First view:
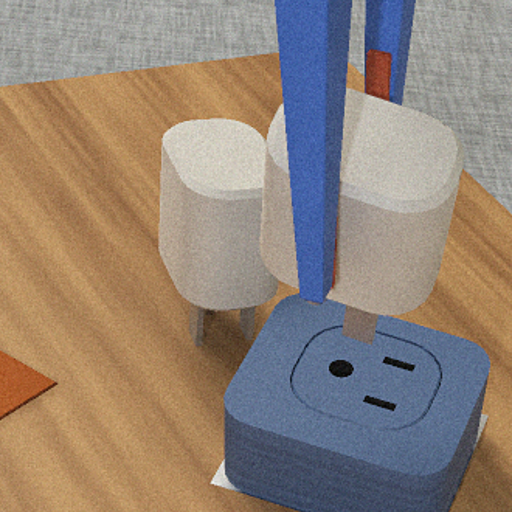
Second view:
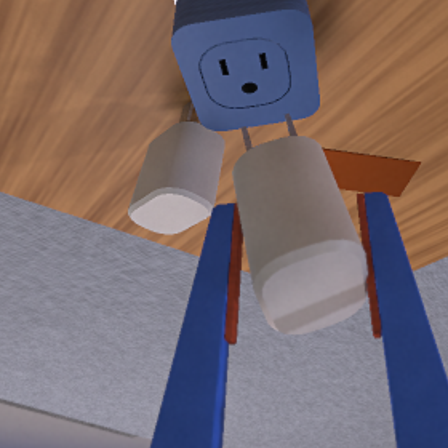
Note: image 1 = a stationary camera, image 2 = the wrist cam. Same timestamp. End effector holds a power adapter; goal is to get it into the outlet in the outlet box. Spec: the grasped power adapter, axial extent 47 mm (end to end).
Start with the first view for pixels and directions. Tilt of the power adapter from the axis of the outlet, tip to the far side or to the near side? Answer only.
far side

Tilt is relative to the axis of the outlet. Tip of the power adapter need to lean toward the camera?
Yes

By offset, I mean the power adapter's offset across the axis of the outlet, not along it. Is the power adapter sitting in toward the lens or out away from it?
in

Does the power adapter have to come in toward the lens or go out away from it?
out
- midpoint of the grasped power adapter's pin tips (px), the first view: (343,306)
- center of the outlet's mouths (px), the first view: (366,376)
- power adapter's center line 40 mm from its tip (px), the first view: (363,169)
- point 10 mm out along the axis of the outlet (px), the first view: (370,342)
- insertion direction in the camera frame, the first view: [-0.12, 0.63, 0.77]
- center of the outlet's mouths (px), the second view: (246,75)
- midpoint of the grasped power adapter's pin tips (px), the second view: (270,138)
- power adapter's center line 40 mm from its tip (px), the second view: (307,265)
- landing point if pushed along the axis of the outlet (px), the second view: (265,83)
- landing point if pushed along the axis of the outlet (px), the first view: (337,386)

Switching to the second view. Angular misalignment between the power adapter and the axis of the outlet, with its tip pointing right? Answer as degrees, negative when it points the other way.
-8

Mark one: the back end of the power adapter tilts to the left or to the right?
right
